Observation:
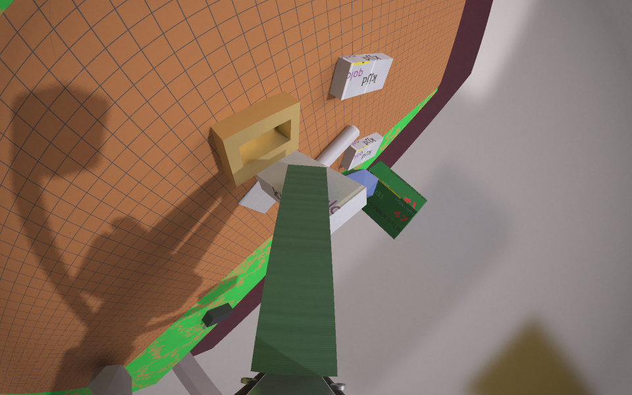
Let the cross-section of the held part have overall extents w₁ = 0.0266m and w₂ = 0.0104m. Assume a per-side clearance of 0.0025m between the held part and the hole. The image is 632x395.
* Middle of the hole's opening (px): [267, 142]
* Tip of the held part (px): [279, 169]
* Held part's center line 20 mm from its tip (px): [301, 184]
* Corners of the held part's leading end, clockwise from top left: [256, 174], [296, 150], [299, 165], [261, 189]
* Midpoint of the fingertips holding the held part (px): [306, 181]
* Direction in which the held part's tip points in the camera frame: [-0.66, -0.44, 0.61]
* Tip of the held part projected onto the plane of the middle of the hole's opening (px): [269, 160]
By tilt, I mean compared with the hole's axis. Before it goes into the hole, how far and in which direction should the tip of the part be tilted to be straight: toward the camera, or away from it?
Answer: 18° toward the camera
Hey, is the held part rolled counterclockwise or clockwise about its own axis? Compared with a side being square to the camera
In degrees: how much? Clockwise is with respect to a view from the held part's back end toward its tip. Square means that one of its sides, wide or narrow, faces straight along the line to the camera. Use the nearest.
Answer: Clockwise, 32°
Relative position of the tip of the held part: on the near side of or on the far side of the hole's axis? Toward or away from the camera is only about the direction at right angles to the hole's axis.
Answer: Far side
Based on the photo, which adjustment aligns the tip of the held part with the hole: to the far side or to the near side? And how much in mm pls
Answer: Near side, 12.9 mm
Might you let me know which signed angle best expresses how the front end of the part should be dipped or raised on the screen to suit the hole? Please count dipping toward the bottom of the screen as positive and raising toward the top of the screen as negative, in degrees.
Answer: -8°
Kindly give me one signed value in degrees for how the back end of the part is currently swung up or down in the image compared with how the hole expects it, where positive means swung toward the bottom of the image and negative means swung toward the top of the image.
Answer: -8°
